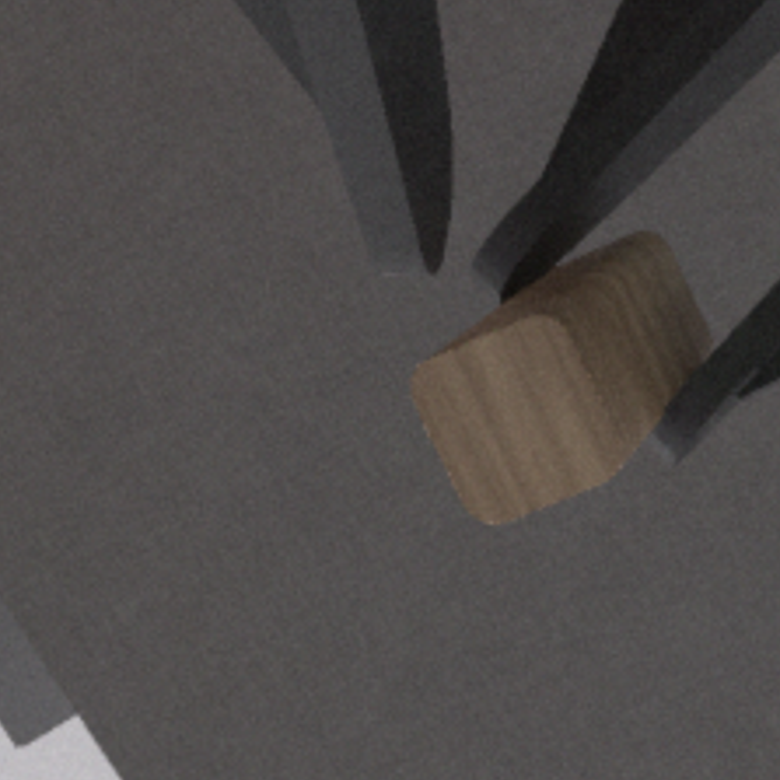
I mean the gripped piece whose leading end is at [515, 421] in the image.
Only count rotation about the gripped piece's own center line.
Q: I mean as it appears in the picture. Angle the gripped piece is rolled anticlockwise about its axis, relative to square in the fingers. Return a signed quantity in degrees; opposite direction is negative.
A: -26
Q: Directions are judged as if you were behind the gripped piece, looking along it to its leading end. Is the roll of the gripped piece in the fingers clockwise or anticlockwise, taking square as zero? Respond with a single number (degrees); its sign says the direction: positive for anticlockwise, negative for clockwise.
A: 26
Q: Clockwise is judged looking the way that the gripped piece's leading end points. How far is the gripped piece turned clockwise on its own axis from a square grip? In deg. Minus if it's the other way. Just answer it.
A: -26
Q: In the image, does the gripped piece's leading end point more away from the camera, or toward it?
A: Toward
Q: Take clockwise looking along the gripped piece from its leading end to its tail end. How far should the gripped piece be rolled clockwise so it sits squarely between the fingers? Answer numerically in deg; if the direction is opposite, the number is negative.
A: -26
